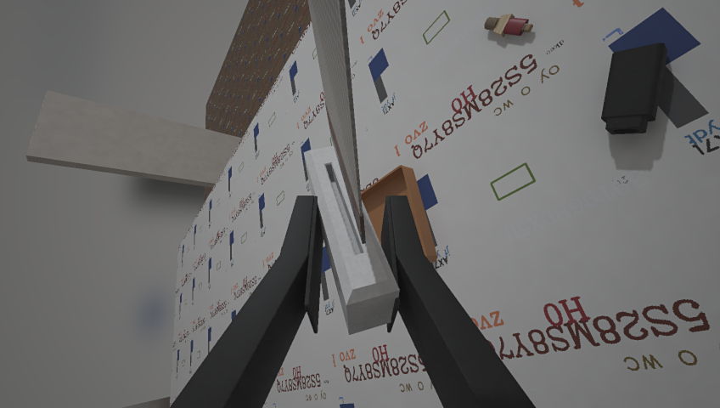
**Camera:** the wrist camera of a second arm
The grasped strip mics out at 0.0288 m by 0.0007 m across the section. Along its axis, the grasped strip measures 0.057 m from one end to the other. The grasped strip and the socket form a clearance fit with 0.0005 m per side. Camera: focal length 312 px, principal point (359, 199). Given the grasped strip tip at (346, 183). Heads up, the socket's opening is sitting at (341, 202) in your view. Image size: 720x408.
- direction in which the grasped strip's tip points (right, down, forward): [0.05, 0.56, 0.83]
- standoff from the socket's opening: 8.1 mm
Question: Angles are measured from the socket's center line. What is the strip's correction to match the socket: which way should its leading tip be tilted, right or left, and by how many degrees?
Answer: Left, 3 degrees
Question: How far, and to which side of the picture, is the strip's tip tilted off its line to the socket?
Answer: 3° to the right
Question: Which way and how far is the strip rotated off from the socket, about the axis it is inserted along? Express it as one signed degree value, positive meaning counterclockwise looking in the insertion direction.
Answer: -2°
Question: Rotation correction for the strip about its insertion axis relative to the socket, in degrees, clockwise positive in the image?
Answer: -2
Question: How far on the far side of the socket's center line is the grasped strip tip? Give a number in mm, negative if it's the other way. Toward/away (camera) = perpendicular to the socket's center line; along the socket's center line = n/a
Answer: -2.5
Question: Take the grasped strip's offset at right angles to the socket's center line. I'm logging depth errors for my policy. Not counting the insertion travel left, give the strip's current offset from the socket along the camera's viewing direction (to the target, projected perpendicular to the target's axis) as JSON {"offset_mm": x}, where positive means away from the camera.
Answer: {"offset_mm": -2.5}
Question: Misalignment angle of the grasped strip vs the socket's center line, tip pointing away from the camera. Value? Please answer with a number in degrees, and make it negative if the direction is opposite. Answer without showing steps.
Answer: 10
